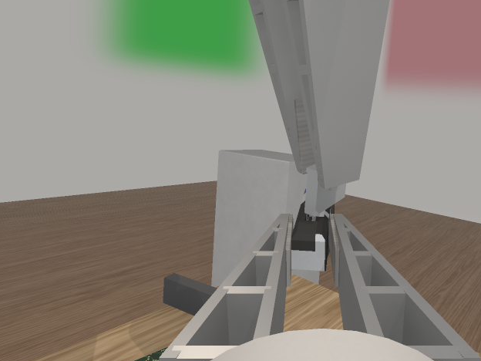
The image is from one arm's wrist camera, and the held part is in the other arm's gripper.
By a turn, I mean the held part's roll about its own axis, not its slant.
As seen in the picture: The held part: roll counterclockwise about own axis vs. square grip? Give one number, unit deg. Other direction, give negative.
30.3
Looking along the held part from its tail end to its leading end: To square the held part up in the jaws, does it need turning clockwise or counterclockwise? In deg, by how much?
Clockwise, 30.3°
